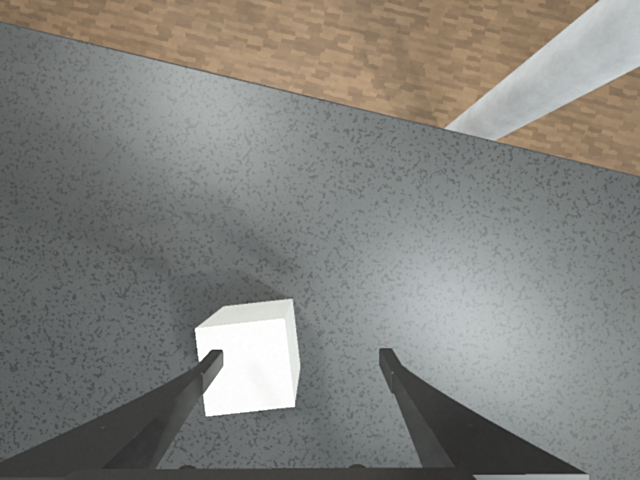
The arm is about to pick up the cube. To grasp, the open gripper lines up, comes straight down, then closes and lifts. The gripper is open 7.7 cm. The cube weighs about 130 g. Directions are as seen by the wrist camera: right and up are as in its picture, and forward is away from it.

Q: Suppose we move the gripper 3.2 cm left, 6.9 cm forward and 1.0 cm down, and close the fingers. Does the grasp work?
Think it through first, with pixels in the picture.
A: Open fingertips: (209, 335) and (316, 334)
Their height above the table: 1.1 cm
Way in: clear.
The fingers overlap it by 4.1 cm from their tips.
Width at the pads: 5.2 cm
Once gripped, the pads press on it about 5° from head-on.
Weight: about 130 g
Center of mass: (254, 350), 0.6 cm horizontally from the middle of where it's gripped
The pads can hold that.
Answer: Yes.
